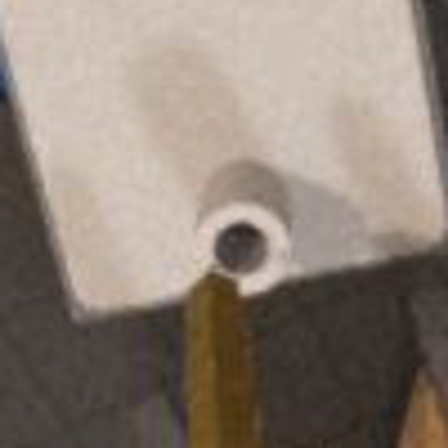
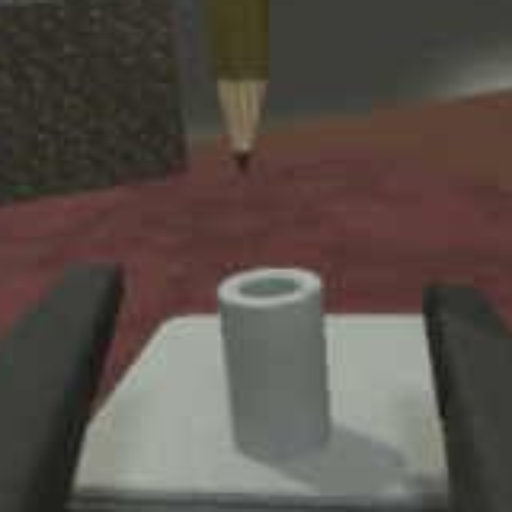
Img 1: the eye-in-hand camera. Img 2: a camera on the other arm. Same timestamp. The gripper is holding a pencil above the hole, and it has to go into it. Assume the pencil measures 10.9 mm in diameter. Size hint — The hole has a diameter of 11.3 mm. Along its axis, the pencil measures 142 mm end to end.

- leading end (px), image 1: (212, 267)
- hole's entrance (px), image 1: (241, 250)
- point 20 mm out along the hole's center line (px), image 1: (239, 285)
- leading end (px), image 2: (243, 172)
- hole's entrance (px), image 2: (269, 285)
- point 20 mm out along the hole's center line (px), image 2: (260, 180)
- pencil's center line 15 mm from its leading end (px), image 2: (241, 90)
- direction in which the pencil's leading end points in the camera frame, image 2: [0.01, 0.93, 0.36]
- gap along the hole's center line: 20 mm
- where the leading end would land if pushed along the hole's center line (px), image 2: (252, 276)
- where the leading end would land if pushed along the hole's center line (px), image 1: (216, 232)
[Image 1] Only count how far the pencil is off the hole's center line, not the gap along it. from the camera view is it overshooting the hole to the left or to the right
to the left
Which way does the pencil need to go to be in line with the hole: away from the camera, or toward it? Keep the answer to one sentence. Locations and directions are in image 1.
It needs to go away from the camera.
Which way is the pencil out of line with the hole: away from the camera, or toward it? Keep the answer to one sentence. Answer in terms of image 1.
It is out of line toward the camera.
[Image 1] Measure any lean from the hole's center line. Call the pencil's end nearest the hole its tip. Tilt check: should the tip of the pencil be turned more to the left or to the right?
right
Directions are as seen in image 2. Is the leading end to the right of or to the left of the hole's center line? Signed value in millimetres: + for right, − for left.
-3
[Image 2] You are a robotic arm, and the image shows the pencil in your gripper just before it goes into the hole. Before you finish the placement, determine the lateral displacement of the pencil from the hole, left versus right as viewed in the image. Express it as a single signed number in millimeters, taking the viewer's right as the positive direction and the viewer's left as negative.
-3 mm
